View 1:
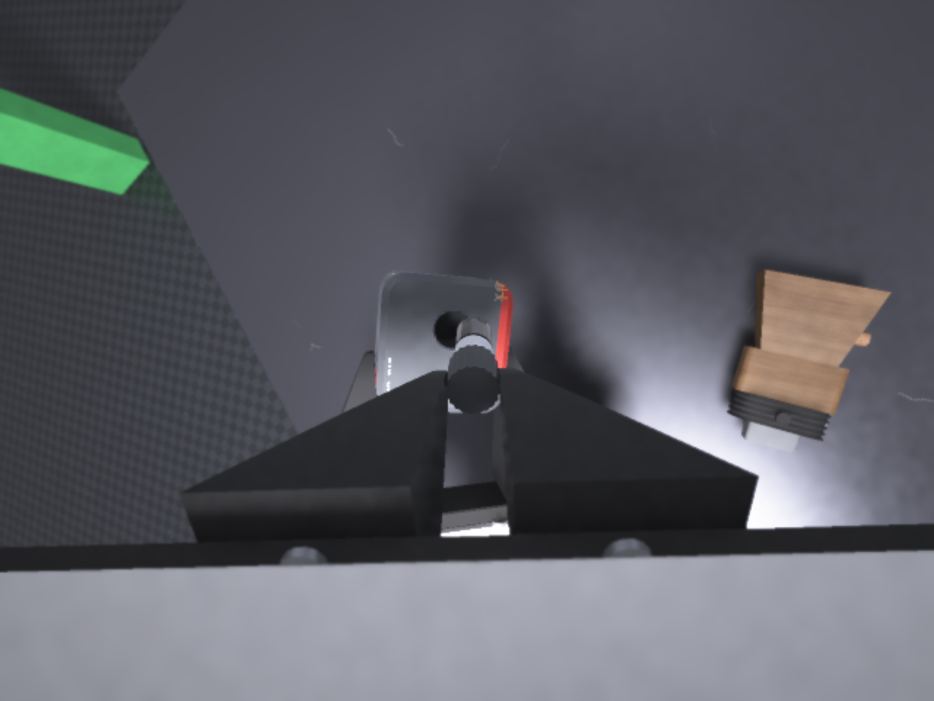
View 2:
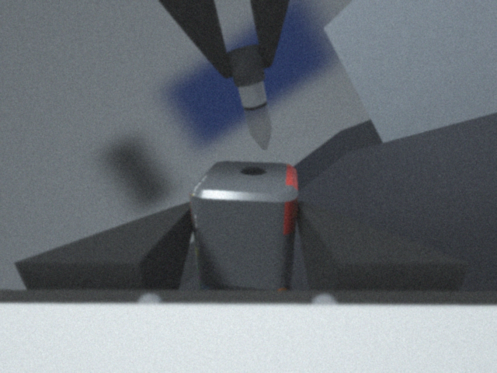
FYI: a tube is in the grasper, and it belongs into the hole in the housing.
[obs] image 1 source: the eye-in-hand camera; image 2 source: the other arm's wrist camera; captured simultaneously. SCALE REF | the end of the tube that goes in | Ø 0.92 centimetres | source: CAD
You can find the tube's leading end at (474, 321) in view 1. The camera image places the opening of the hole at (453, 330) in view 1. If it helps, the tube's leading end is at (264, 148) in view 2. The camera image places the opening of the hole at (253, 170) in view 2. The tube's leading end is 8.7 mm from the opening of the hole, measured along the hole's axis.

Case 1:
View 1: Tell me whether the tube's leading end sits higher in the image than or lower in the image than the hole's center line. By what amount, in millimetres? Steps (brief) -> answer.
Leading end at (474, 321), hole at (453, 330)
Gap along the axis ≈ 8.7 mm
Pushed straight in, it lands at (468, 318)
Its miss has a component of 11.2 px up in the image
Scale that way ≈ 3.34 px/mm
Offset = 11.2 / 3.34 = 3.4 mm
Answer: higher, 3.4 mm
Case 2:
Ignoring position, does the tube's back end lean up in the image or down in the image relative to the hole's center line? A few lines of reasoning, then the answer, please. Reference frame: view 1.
Leading end at (474, 321)
30 mm back along its center line: (473, 371)
If it were straight, that would be at (502, 337)
The difference has a component of 34.1 px down in the image
At about 4.4 px/mm, that's 34.1 / 4.4 = 7.8 mm
Its back end leans asin(7.8 / 30) = 15° that way, so its leading end points up in the image
Answer: down
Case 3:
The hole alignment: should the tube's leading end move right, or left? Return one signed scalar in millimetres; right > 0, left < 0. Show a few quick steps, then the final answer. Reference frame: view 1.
Leading end at (474, 321), hole at (453, 330)
Gap along the axis ≈ 8.7 mm
Pushed straight in, it lands at (468, 318)
Its miss has a component of 15.0 px right
Scale that way ≈ 3.3 px/mm
Offset = 15.0 / 3.3 = 4.5 mm
Answer: -4.5
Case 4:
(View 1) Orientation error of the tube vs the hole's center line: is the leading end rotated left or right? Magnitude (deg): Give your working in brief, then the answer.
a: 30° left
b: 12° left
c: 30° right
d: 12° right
Leading end at (474, 321)
30 mm back along its center line: (473, 371)
If it were straight, that would be at (502, 337)
The difference has a component of 26.9 px left
At about 4.35 px/mm, that's 26.9 / 4.35 = 6.2 mm
Its back end leans asin(6.2 / 30) = 12° that way, so its leading end points right
Answer: d
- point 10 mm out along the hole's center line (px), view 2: (253, 147)
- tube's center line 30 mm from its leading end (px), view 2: (248, 76)
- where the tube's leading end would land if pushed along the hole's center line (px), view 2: (264, 168)
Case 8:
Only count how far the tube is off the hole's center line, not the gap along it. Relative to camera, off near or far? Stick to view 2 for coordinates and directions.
Far
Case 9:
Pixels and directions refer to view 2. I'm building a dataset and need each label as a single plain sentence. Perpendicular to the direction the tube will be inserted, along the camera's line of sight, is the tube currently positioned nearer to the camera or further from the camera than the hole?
It is positioned further from the camera.
